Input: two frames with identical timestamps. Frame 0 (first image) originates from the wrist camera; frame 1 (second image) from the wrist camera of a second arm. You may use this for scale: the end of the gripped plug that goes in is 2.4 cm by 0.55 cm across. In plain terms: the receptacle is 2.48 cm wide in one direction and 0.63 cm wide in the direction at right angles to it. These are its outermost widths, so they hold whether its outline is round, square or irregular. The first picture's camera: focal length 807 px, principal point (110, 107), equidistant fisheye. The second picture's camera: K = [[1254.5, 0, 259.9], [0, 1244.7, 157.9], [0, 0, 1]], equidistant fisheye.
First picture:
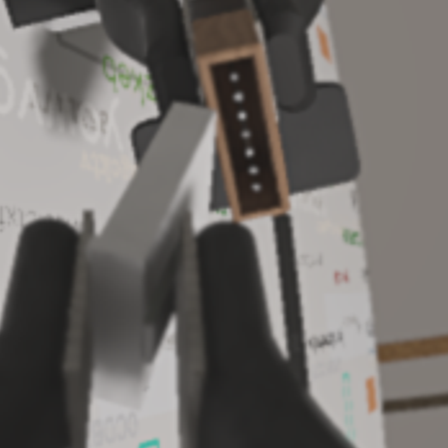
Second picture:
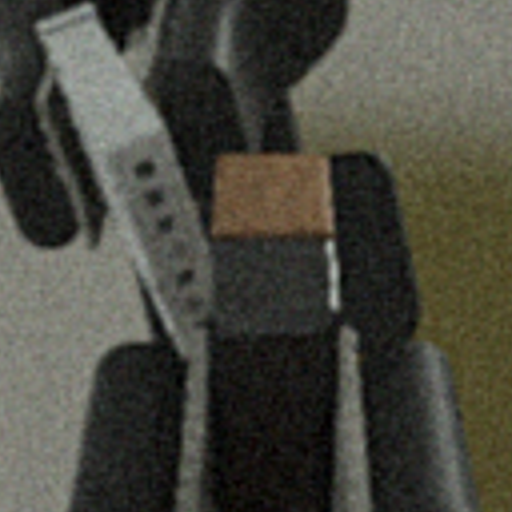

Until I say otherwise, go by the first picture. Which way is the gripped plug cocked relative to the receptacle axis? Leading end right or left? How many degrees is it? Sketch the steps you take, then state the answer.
Leading end at (191, 179)
20 mm back along its center line: (143, 280)
If it were straight, that would be at (200, 274)
The difference has a component of 57.7 px left
At about 8.65 px/mm, that's 57.7 / 8.65 = 6.7 mm
Its rear end leans asin(6.7 / 20) = 20° that way, so its leading end points right
So: right, 20 degrees
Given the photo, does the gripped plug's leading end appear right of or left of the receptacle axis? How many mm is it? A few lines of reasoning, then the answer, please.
Leading end at (191, 179), receptacle at (247, 140)
Gap along the axis ≈ 3.3 mm
Pushed straight in, it lands at (190, 166)
Its miss has a component of 60.6 px left
Scale that way ≈ 7.28 px/mm
Offset = 60.6 / 7.28 = 8.3 mm
So: left, 8.3 mm
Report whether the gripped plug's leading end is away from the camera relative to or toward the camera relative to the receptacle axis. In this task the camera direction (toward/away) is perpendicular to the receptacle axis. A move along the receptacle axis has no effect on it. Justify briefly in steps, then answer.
Leading end at (191, 179), receptacle at (247, 140)
Gap along the axis ≈ 3.3 mm
Pushed straight in, it lands at (190, 166)
Its miss has a component of 17.0 px away from the camera
Scale that way ≈ 6.22 px/mm
Offset = 17.0 / 6.22 = 2.7 mm
So: away
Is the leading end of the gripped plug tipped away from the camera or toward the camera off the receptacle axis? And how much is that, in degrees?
toward, 2 degrees
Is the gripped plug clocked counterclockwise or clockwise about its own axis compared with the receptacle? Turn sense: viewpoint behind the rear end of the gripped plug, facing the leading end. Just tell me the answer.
clockwise
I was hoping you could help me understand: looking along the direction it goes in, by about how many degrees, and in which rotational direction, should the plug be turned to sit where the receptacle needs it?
15° counterclockwise
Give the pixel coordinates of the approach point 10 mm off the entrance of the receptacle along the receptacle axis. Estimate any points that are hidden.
(256, 180)
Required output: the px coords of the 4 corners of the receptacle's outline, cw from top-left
(207, 64), (254, 54), (282, 207), (240, 216)
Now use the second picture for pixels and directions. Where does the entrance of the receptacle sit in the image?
(272, 294)
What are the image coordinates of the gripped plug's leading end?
(175, 252)
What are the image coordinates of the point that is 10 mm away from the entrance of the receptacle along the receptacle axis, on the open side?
(272, 236)
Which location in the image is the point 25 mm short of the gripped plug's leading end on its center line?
(110, 133)
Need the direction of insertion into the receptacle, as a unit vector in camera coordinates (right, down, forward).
[-0.01, 0.45, -0.89]
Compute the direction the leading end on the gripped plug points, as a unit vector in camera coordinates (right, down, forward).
[0.33, 0.43, -0.84]
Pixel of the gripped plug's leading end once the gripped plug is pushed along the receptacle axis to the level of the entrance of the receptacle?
(173, 271)
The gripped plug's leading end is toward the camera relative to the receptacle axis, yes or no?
yes
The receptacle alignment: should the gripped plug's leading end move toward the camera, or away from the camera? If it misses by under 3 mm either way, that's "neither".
neither
